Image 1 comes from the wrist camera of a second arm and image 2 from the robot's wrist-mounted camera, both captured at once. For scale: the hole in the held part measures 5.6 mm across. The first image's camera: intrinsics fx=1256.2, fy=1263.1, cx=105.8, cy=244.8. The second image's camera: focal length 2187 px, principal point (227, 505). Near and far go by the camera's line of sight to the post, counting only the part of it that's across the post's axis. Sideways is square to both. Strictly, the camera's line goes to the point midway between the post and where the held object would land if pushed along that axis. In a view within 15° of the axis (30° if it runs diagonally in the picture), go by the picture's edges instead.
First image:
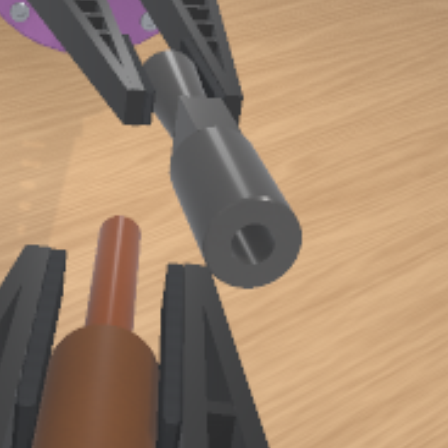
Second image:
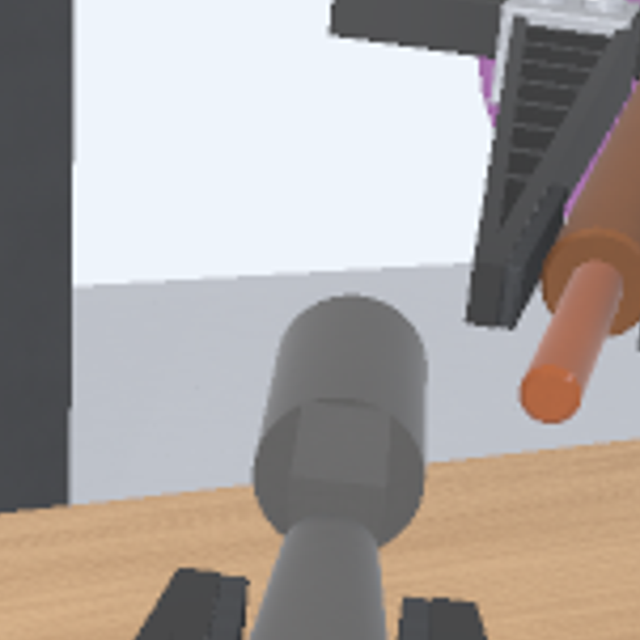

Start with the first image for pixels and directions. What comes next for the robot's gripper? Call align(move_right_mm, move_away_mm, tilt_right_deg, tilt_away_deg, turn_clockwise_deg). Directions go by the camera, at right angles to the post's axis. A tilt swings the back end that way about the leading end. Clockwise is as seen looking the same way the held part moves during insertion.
align(-16.5, -2.1, 10, 1, 0)
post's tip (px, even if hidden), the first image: (120, 232)
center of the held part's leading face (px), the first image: (252, 244)
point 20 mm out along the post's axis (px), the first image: (127, 173)
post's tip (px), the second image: (549, 397)
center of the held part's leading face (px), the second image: (351, 366)
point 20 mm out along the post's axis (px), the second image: (512, 483)
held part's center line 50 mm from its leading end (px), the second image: (321, 629)
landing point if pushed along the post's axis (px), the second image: (354, 362)
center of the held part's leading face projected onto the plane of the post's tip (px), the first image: (253, 248)
